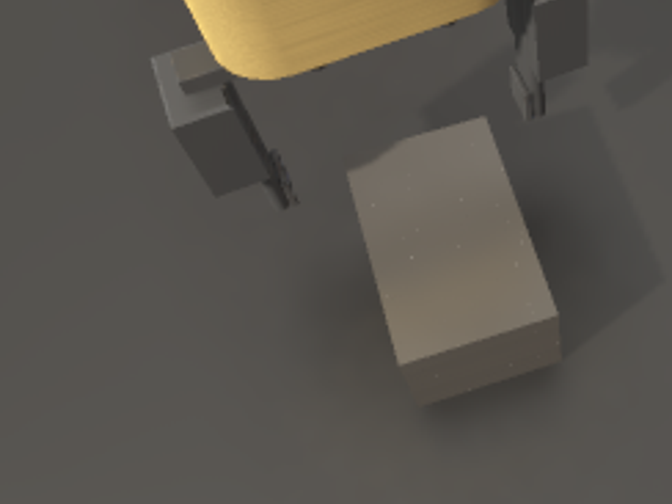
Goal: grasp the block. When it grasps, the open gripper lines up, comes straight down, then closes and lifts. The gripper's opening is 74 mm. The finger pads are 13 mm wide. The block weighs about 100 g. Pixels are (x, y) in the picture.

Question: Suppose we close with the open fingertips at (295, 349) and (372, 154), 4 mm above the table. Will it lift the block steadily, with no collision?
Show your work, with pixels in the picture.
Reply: Way in: clear.
The fingers overlap it by 29 mm from their tips.
They meet a corner or a slope.
That's too steep for friction to hold.
Answer: No.
